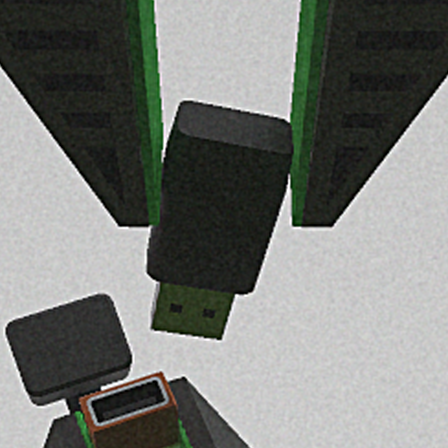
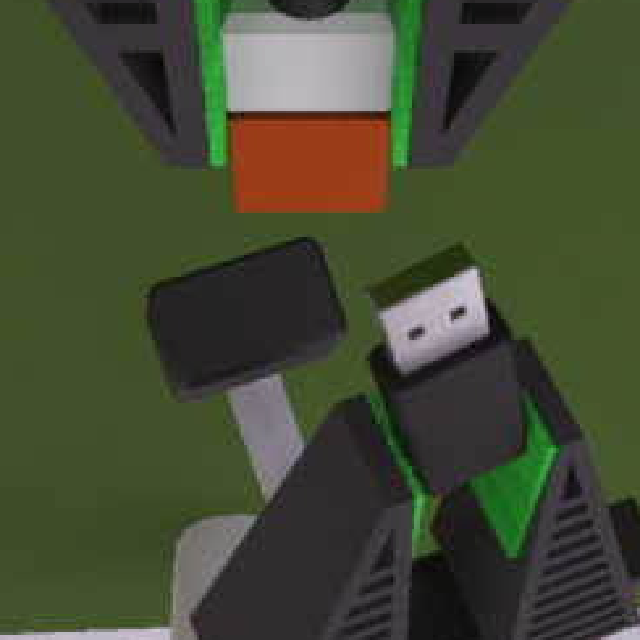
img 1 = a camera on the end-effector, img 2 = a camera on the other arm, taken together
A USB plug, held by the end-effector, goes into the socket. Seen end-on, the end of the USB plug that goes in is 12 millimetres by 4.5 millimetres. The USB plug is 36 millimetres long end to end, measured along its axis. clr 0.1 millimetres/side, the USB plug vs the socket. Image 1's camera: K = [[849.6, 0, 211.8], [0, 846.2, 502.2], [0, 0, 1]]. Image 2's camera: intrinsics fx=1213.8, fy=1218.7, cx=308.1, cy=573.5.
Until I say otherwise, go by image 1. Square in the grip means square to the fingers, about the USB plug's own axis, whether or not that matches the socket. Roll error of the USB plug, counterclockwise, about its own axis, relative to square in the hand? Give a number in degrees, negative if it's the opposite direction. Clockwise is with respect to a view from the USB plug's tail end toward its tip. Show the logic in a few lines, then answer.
Across its tip, its midline runs from (150,321) to (221,331)
Square in the fingers, that would run from (150,320) to (221,332)
So it's rolled about 1° counterclockwise
Answer: +1

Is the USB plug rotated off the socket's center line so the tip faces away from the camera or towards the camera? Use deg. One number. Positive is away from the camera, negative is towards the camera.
-8

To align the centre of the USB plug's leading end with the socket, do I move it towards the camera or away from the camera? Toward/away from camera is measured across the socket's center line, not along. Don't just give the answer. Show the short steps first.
Tip at (186,326), socket at (127,401)
Gap along the axis ≈ 10.9 mm
Pushed straight in, it lands at (188,363)
Its miss has a component of 30.7 px away from the camera
Scale that way ≈ 4.84 px/mm
Offset = 30.7 / 4.84 = 6.3 mm
Answer: towards

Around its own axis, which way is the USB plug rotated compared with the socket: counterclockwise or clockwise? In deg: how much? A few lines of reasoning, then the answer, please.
Across its tip, its midline runs from (150,321) to (221,331)
Matched to the socket, that would run from (152,331) to (219,321)
So it's rolled about 22° clockwise
Answer: clockwise, 22°

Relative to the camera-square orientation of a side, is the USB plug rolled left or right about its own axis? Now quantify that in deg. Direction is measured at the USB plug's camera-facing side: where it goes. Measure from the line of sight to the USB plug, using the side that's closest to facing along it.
right, 9°
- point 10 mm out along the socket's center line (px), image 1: (121,369)
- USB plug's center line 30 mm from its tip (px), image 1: (225,169)
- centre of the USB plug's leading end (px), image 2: (420,276)
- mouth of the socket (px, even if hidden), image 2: (308,183)
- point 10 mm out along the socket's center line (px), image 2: (308,246)
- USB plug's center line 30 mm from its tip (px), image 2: (460,428)
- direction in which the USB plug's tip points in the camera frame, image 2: [-0.26, -0.46, -0.85]
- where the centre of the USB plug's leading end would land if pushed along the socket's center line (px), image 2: (429,210)

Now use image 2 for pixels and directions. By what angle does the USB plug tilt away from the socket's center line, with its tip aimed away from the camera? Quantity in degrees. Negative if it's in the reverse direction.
+3

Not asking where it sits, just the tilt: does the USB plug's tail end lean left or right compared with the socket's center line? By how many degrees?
right, 15°

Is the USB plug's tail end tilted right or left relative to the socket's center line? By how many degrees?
right, 15°
